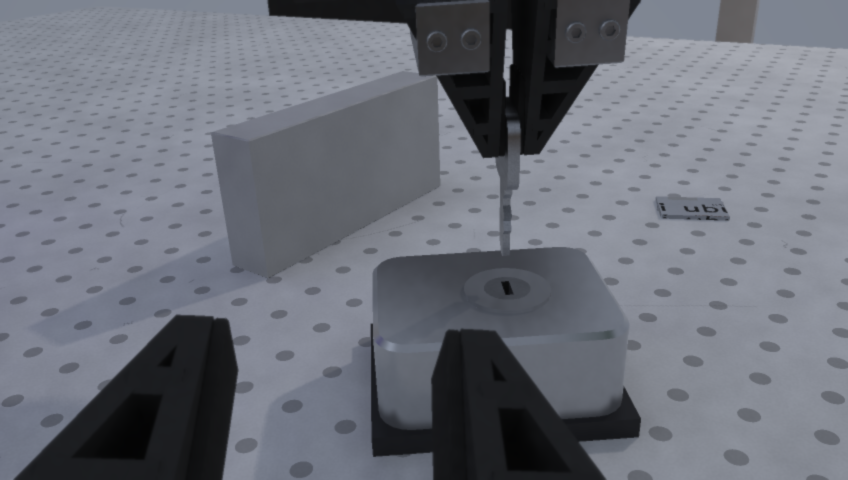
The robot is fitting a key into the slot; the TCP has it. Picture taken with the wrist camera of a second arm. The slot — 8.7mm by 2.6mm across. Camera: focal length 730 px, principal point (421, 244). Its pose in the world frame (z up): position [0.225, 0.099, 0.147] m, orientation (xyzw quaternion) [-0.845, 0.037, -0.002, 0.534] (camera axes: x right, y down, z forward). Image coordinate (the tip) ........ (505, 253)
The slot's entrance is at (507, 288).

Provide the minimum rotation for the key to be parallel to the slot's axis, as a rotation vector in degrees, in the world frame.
[-5, 1, 0]

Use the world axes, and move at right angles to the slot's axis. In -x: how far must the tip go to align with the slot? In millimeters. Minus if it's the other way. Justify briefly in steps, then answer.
Move right ≈ 0.8 mm, along [0.98, -0.18, 0.00]
Move away from the camera ≈ -3.5 mm, along [0.18, 0.98, 0.00]
x: 0.8 × 0.98 + -3.5 × 0.18 = 0.2 mm
Answer: -0.2

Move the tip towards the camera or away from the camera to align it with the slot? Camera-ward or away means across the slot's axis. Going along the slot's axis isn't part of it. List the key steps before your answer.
Tip at (505, 253), slot at (507, 288)
Gap along the axis ≈ 10.2 mm
Pushed straight in, it lands at (504, 282)
Its miss has a component of 5.4 px away from the camera
Scale that way ≈ 1.54 px/mm
Offset = 5.4 / 1.54 = 3.5 mm
Answer: towards

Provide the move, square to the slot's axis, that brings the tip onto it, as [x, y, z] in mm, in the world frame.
[0.1, -3.5, 0.0]

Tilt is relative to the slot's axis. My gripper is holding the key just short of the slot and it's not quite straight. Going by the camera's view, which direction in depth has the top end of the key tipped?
Toward the camera

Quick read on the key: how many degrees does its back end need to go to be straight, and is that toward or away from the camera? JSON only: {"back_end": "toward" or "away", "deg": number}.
{"back_end": "away", "deg": 5}

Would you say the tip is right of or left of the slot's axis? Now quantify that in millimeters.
left, 0.8 mm

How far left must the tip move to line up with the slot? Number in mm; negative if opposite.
-0.8

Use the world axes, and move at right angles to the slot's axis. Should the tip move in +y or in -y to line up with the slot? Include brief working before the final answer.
Move right ≈ 0.8 mm, along [0.98, -0.18, 0.00]
Move away from the camera ≈ -3.5 mm, along [0.18, 0.98, 0.00]
y: 0.8 × -0.18 + -3.5 × 0.98 = -3.6 mm
Answer: -y

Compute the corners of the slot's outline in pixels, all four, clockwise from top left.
(500, 281), (508, 281), (513, 294), (505, 295)

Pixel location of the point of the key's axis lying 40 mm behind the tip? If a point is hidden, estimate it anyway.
(507, 131)

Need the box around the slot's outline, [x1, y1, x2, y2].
[500, 281, 513, 295]

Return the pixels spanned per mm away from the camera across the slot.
1.6

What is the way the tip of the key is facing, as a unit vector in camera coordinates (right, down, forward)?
[0.05, 0.86, 0.51]

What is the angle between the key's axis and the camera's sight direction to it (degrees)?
58 degrees

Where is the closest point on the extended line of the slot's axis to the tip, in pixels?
(507, 258)

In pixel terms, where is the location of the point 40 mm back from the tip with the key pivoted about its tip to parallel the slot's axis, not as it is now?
(507, 127)
